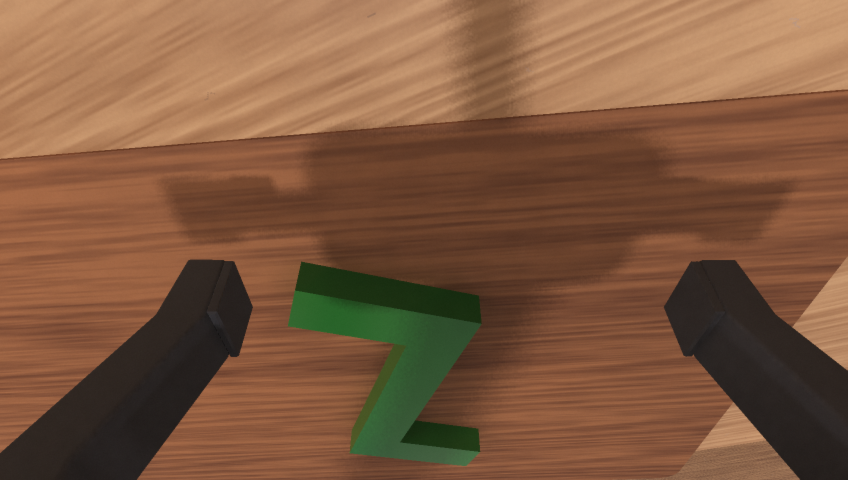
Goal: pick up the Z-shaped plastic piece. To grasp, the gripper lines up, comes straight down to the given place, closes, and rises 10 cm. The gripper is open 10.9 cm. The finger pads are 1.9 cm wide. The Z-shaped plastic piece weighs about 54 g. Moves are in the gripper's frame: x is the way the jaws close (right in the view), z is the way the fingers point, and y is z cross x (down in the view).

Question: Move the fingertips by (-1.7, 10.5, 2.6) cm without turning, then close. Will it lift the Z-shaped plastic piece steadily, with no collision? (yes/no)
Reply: yes

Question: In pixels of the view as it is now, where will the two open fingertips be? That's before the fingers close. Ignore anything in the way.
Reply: (281, 387) and (528, 387)

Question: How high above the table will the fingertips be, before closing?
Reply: 0.8 cm
